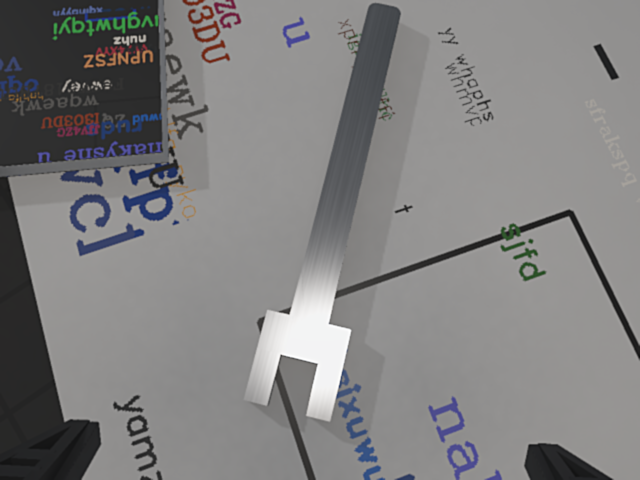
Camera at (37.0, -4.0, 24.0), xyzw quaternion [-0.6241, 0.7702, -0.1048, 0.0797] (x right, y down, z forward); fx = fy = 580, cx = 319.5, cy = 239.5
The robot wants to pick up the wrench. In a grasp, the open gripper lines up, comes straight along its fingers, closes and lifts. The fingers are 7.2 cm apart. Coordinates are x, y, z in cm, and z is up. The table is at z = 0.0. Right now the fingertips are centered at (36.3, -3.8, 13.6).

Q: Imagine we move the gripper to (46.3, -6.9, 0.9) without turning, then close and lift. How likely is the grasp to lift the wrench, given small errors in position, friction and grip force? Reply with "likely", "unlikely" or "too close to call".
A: too close to call

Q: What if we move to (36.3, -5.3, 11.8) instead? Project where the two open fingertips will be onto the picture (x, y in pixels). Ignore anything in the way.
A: (203, 411) and (562, 429)

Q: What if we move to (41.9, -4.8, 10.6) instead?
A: (156, 179) and (449, 193)

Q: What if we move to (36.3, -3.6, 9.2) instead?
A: (154, 423) and (451, 439)
